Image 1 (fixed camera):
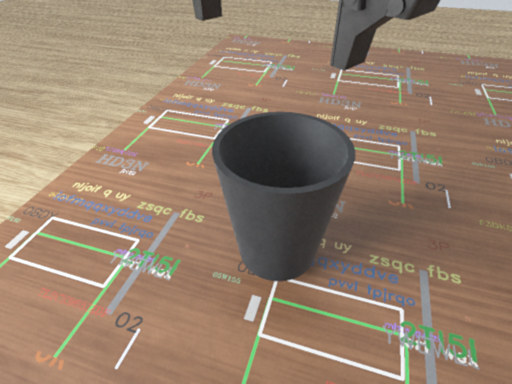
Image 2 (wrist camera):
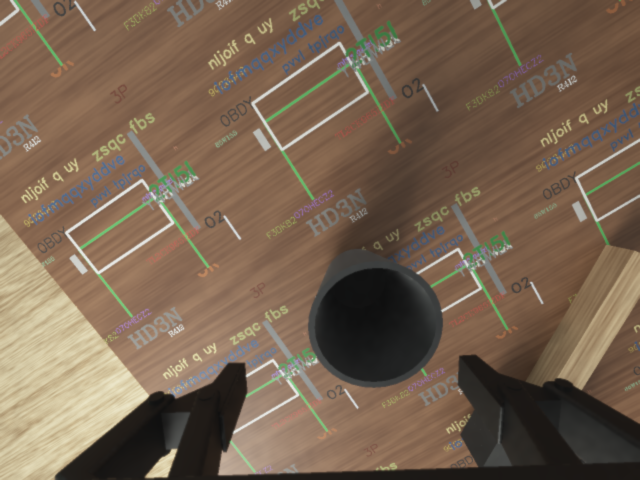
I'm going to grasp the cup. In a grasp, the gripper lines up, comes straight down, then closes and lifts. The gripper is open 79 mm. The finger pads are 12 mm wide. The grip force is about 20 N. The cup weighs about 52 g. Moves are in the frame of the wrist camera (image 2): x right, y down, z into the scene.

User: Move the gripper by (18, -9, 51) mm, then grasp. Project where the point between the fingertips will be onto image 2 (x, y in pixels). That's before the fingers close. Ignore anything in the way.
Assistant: (376, 315)

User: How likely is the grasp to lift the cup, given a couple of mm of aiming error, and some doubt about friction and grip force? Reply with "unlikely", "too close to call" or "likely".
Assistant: likely

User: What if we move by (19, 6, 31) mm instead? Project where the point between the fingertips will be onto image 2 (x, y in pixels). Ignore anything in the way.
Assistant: (386, 357)

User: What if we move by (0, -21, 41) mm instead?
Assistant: (343, 298)

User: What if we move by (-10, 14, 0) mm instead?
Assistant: (324, 411)
